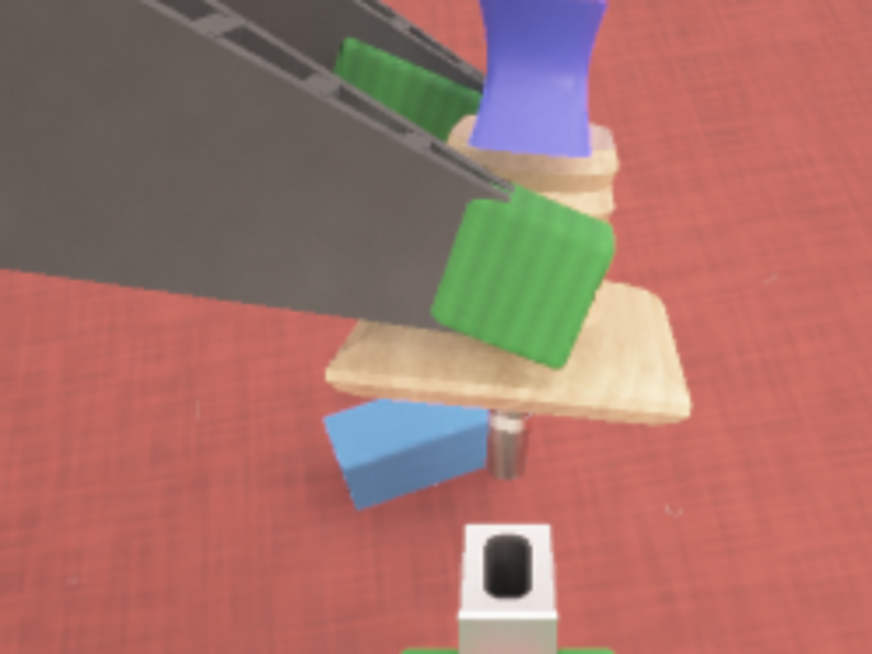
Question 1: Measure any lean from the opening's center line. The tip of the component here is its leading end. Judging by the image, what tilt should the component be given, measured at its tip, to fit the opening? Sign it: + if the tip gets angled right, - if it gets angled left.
5°

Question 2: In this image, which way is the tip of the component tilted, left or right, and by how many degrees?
Left, 5 degrees

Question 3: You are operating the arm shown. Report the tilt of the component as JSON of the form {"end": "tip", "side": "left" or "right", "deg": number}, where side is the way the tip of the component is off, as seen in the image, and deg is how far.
{"end": "tip", "side": "left", "deg": 5}

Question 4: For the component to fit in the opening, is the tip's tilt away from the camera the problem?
No
